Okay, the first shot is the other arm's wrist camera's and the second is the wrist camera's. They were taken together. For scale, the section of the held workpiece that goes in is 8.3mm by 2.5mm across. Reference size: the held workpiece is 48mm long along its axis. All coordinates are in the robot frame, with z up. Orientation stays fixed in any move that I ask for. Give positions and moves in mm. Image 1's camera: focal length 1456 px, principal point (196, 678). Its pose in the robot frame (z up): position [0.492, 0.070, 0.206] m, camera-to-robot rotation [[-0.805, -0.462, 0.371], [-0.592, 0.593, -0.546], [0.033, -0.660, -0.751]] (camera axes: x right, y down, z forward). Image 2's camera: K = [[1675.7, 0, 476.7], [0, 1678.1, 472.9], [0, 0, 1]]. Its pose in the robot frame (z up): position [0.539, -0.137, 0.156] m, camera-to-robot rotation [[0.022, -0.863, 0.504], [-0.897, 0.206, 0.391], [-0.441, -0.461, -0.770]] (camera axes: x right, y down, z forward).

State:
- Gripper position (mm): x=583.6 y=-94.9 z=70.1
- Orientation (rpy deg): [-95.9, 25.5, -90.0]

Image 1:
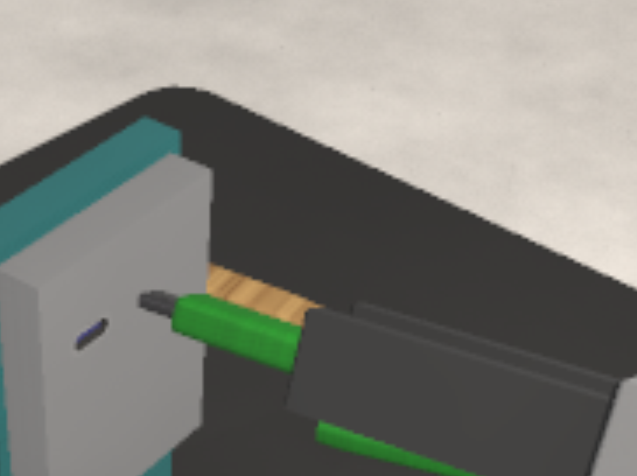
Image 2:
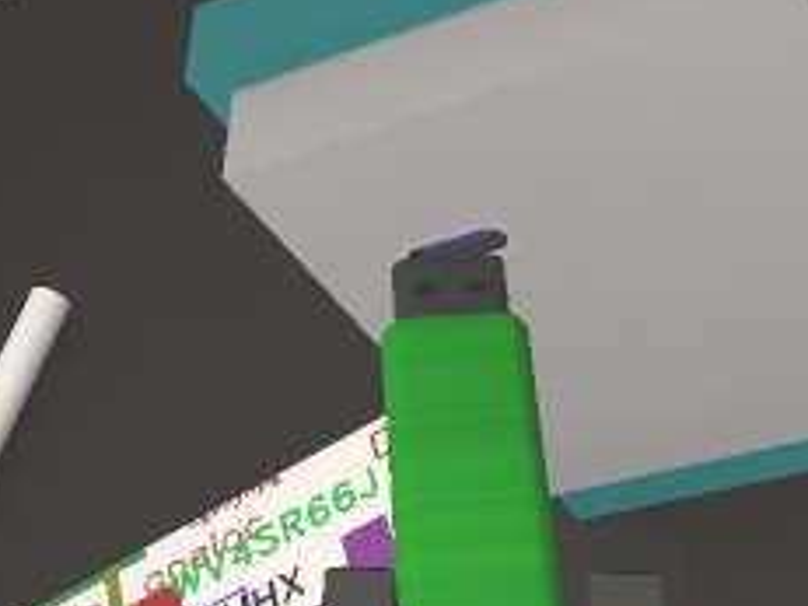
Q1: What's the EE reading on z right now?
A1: 70.1 mm
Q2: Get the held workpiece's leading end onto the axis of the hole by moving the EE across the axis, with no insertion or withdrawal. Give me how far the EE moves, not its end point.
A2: x=0.0 y=3.9 z=-8.8
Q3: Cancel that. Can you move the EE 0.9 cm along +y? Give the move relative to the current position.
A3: x=0.0 y=9.0 z=0.0
